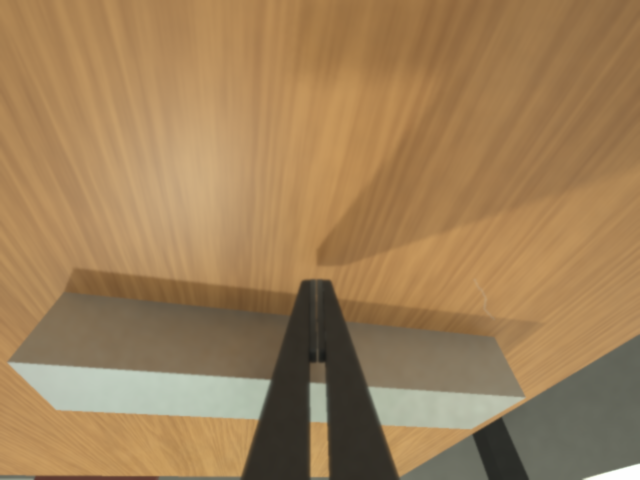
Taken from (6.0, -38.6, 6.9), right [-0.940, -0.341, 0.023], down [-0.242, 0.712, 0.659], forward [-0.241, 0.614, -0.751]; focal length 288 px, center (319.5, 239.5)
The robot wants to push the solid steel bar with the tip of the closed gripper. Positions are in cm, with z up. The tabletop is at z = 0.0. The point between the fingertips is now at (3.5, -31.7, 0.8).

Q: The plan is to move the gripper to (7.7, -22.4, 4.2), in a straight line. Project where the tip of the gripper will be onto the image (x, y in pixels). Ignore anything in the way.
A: (142, 474)

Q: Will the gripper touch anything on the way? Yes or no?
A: Yes

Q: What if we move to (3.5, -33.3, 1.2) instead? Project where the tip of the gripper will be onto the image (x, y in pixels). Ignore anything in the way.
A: (335, 262)
